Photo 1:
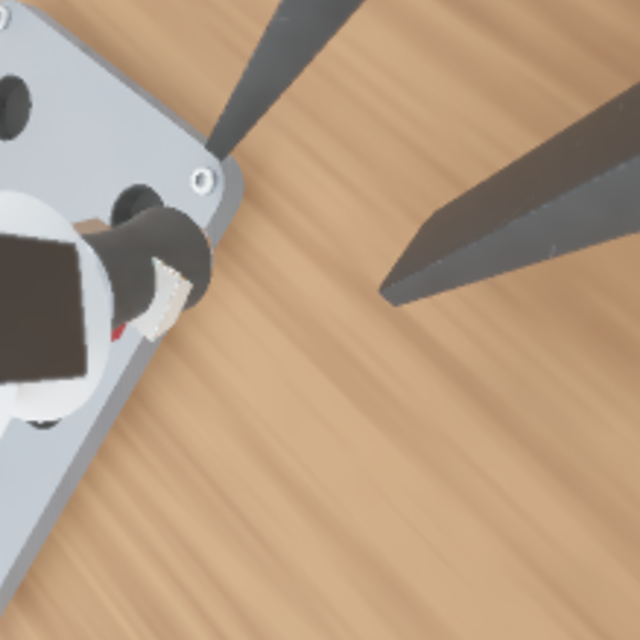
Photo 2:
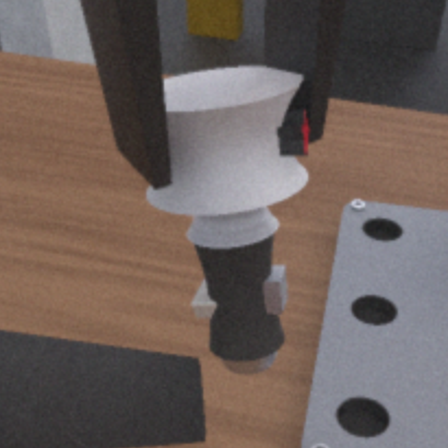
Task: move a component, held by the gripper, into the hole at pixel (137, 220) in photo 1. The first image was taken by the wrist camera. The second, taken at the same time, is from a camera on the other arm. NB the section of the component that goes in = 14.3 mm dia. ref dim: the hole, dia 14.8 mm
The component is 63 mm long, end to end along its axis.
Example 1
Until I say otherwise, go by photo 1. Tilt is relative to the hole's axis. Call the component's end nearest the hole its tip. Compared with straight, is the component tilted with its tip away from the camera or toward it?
It's tilted with its tip away from the camera.
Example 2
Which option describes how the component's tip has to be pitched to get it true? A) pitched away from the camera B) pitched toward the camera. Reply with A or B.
B
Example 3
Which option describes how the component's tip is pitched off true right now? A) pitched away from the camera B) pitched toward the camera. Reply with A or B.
A
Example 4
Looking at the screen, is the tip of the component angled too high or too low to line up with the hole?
Too high
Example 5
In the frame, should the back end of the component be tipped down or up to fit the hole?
up
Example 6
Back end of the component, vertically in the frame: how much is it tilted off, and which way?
13°, down
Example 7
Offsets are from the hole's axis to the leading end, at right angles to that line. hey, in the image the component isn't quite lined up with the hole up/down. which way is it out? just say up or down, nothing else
down
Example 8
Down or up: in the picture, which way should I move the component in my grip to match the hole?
up
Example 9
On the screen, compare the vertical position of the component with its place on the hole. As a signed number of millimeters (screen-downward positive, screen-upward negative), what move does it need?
-6 mm
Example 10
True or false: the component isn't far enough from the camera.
True
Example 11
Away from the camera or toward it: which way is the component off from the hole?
toward
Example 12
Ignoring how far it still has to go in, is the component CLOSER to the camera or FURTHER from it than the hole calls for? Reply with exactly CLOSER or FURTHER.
CLOSER
